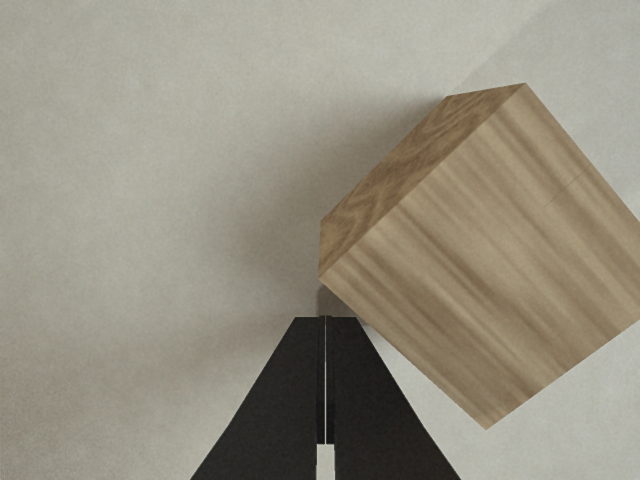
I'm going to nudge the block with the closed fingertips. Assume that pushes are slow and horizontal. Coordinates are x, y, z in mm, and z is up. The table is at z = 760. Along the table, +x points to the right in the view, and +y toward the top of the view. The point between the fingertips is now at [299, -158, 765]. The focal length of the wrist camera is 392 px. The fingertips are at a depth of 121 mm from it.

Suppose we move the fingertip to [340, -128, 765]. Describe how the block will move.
It slides, and turns counterclockwise by about 45° (seen from above).

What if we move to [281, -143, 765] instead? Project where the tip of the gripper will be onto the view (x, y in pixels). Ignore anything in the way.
[265, 288]
